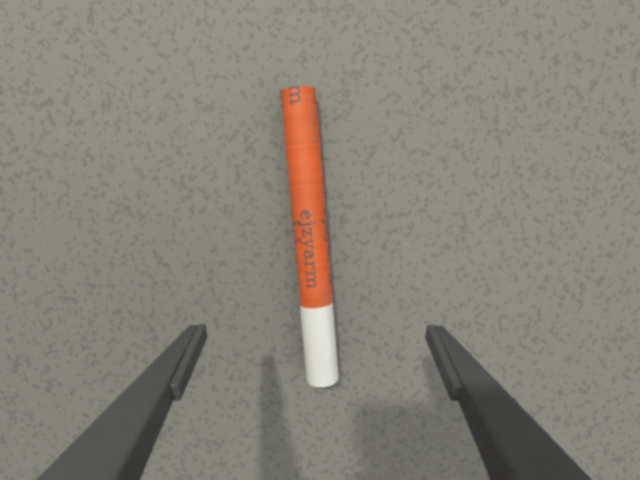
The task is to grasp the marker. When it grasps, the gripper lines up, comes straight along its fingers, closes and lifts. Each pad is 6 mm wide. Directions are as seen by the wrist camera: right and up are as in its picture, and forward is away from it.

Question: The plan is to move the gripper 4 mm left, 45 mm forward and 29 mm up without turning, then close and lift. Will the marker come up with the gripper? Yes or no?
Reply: No

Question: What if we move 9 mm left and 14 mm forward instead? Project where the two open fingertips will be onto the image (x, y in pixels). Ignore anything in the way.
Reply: (195, 321) and (392, 321)

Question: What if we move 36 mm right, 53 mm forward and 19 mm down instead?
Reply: (314, 342) and (468, 342)

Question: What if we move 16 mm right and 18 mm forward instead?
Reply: (261, 319) and (453, 319)

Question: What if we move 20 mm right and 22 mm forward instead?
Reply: (275, 317) and (460, 317)

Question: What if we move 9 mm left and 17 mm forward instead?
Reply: (196, 319) and (389, 320)

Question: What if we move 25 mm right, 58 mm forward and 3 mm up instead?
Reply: (292, 296) and (442, 296)
